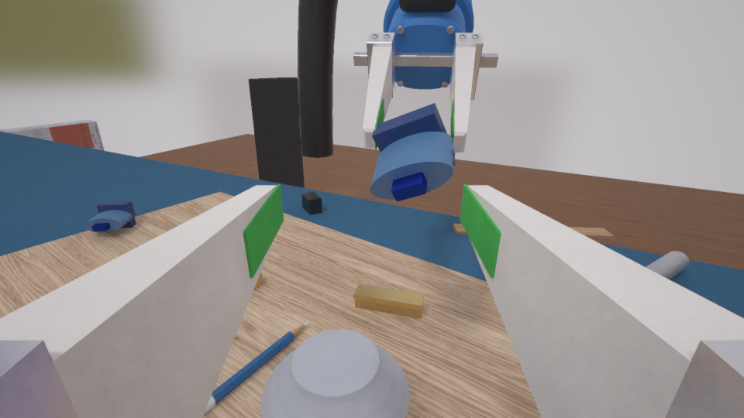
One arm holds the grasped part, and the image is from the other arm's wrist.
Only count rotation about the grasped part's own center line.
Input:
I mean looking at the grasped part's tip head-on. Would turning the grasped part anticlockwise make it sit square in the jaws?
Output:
no
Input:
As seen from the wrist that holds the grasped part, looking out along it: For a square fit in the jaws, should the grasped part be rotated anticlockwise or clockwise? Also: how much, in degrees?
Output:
anticlockwise, 24°
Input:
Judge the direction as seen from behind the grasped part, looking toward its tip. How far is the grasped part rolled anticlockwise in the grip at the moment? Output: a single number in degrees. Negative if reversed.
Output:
-24
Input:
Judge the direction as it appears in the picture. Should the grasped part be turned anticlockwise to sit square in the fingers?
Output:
no
